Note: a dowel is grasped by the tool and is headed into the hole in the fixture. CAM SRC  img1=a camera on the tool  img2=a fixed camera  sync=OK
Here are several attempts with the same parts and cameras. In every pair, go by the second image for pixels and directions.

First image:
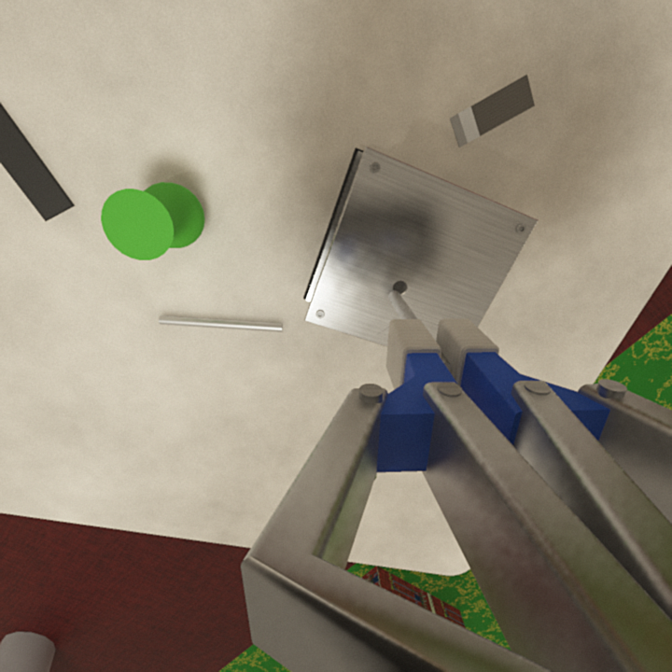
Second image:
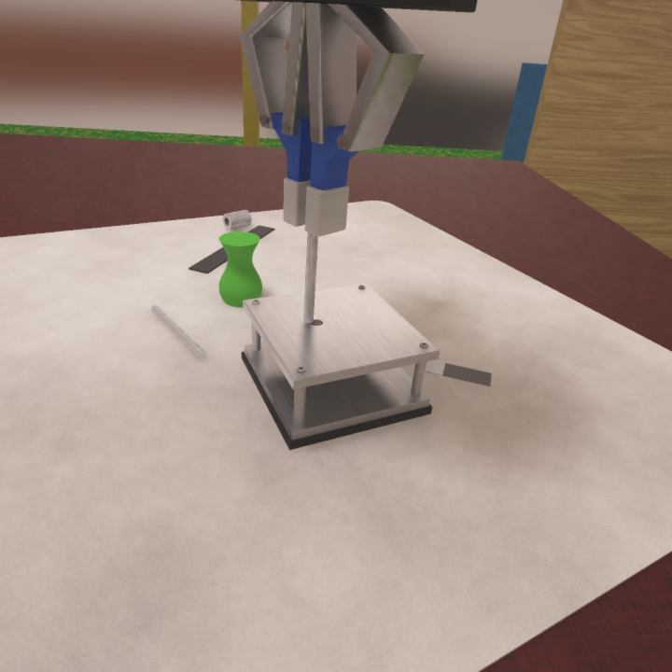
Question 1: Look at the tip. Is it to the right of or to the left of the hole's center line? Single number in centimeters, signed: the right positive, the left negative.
-0.41
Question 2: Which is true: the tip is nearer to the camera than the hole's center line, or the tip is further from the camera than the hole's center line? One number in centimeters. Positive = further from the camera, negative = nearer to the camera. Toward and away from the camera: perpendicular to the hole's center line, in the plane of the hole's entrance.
-0.06
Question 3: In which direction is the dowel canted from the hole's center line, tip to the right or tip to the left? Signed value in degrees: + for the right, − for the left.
0
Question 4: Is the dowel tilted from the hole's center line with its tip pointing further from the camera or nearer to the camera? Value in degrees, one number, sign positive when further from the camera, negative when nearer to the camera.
0
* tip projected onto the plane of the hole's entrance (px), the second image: (308, 322)

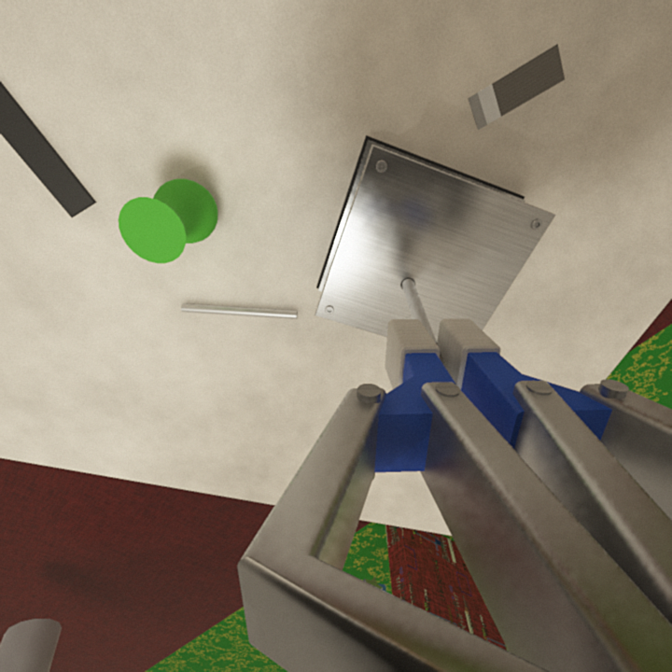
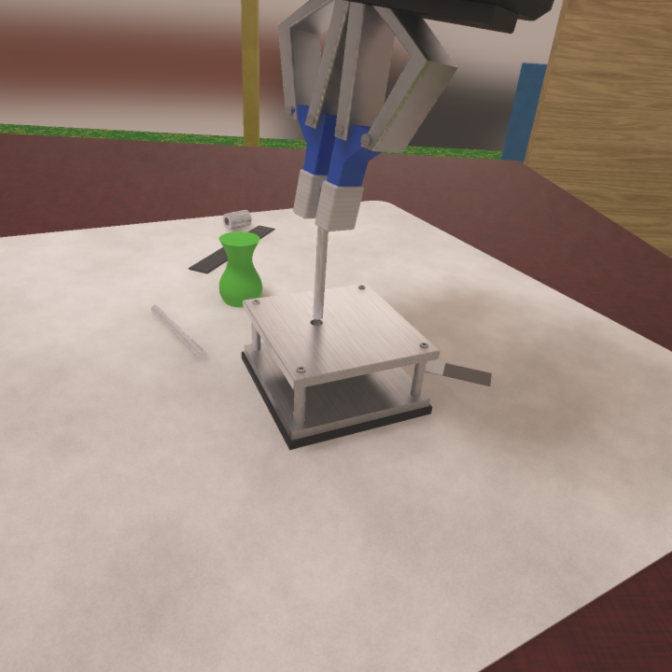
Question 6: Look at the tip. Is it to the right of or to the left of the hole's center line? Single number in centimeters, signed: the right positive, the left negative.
0.05
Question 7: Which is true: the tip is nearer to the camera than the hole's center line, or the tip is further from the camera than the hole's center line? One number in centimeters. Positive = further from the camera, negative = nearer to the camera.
0.11
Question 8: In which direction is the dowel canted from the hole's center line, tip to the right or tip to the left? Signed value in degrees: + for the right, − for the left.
0
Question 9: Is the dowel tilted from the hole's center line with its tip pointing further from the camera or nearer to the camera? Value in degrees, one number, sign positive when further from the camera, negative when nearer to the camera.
-1
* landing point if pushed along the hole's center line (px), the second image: (317, 321)

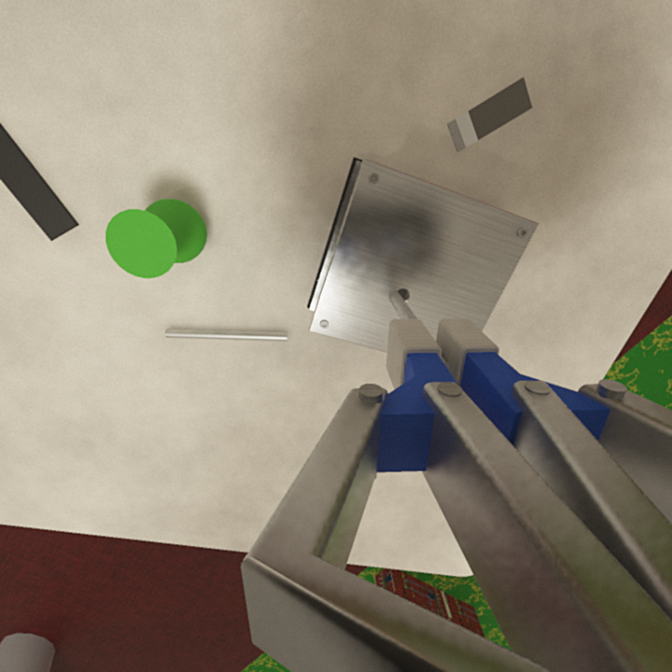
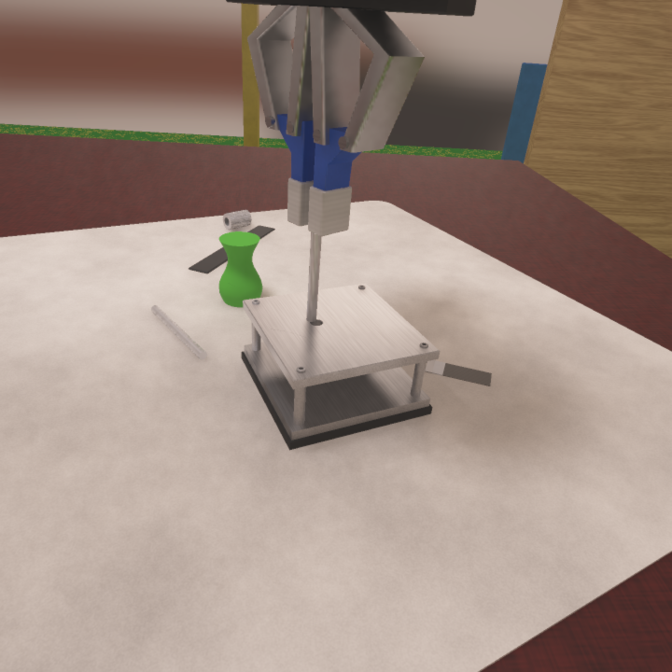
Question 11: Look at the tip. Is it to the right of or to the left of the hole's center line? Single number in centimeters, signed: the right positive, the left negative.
-0.27
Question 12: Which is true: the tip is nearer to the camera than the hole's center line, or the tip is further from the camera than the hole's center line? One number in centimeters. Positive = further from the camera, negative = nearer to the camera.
0.24
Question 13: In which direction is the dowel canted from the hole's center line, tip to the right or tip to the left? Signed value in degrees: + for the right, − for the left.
0
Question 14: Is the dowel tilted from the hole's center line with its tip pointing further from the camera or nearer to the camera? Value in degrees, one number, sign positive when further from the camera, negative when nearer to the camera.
0
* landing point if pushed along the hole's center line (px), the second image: (311, 319)

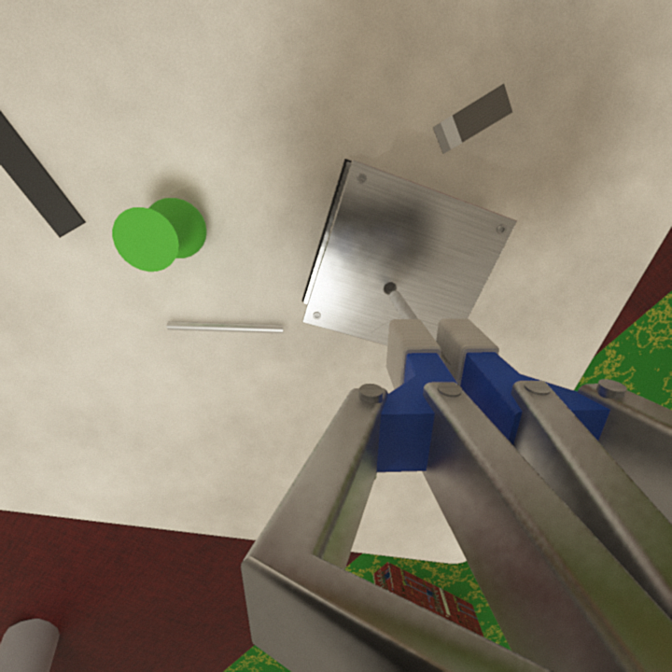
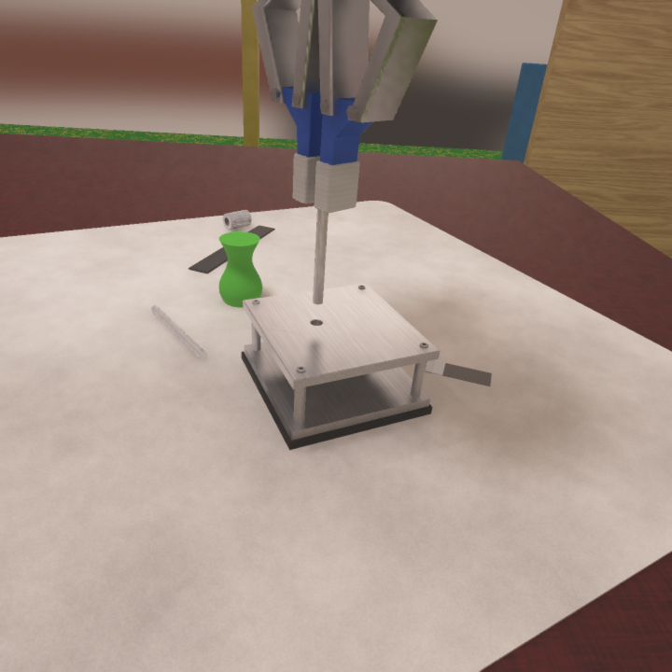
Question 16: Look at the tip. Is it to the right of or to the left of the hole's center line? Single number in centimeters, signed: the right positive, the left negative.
0.00
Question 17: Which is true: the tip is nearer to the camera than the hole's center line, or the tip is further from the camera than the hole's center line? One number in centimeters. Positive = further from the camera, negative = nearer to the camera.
0.00
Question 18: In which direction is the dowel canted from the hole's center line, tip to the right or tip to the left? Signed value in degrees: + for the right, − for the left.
0
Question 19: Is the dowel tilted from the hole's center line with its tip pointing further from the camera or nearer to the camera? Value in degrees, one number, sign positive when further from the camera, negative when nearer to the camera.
0
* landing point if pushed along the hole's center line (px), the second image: (316, 322)

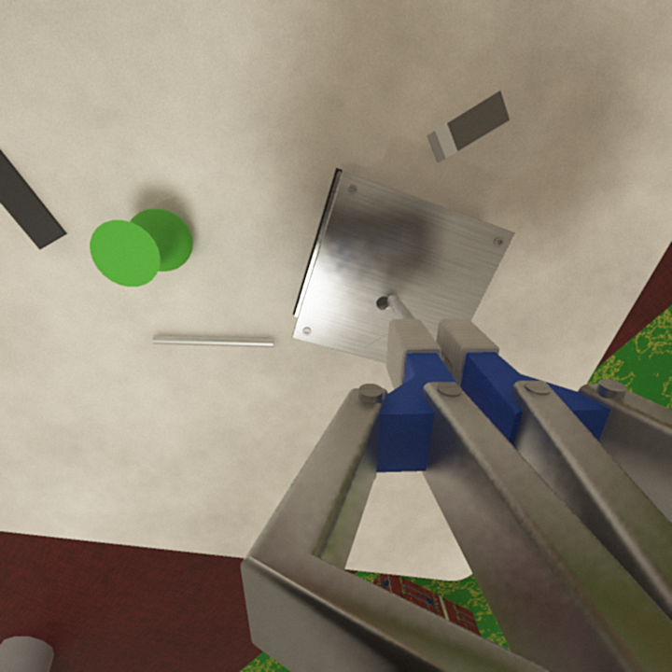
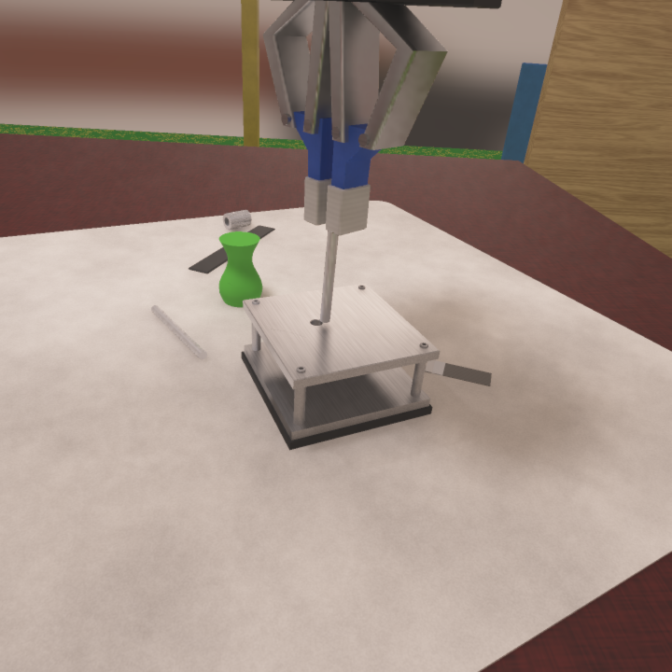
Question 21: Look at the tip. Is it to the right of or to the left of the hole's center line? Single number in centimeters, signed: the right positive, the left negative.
0.40
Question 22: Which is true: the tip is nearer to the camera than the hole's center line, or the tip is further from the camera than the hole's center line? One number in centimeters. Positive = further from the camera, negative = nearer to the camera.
-0.14
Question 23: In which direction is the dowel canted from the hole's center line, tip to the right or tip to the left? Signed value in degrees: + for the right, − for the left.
-1
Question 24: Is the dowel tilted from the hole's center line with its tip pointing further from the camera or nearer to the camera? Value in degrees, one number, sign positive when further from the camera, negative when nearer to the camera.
-1
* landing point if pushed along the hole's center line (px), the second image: (324, 324)
